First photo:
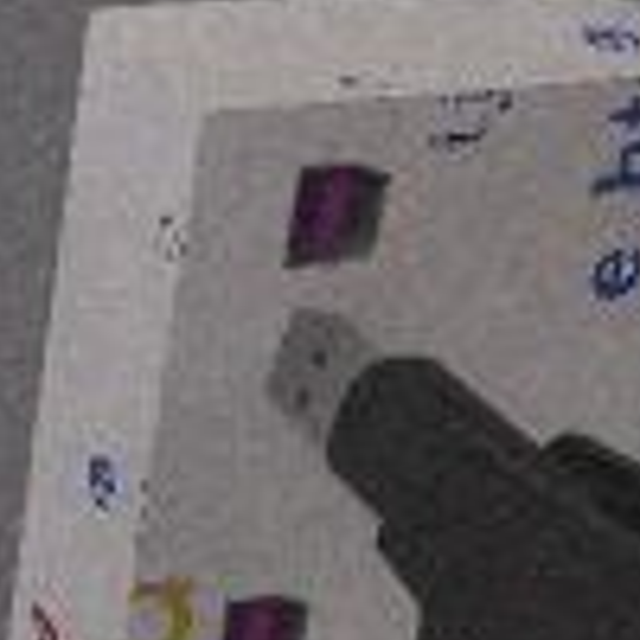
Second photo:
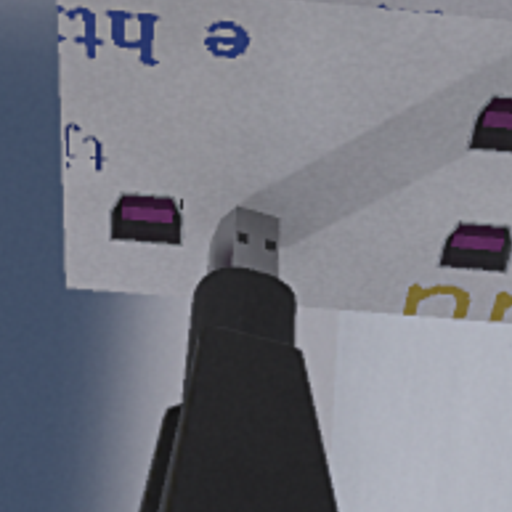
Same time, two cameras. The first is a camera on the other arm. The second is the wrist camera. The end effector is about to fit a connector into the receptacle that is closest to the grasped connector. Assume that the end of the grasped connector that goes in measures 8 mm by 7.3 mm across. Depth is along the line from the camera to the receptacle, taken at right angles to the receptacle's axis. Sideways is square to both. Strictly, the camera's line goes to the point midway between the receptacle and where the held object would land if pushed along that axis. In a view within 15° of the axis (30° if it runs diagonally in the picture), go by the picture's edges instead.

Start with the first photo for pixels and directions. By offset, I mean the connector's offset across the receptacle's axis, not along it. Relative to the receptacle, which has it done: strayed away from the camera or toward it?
away

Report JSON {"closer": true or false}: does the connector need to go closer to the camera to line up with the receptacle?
{"closer": true}

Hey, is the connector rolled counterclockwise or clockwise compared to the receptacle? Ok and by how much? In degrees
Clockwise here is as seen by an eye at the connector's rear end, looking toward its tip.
Clockwise, 14°

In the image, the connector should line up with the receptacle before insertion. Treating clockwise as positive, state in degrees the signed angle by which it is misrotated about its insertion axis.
+14°

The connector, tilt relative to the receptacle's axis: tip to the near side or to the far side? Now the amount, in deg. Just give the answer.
Near side, 2°

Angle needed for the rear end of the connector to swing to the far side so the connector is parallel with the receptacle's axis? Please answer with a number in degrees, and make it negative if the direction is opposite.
-2

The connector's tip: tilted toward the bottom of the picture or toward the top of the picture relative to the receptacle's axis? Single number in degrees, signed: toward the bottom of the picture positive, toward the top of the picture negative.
2
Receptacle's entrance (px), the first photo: (337, 214)
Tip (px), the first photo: (312, 352)
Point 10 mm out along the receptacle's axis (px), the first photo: (395, 265)
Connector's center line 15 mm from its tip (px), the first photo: (404, 434)
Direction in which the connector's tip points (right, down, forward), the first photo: [-0.33, -0.50, 0.80]
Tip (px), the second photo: (248, 230)
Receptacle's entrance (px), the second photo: (146, 219)
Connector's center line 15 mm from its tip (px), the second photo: (243, 316)
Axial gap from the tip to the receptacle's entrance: 0.3 mm
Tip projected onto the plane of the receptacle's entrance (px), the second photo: (249, 229)
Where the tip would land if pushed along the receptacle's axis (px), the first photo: (310, 351)
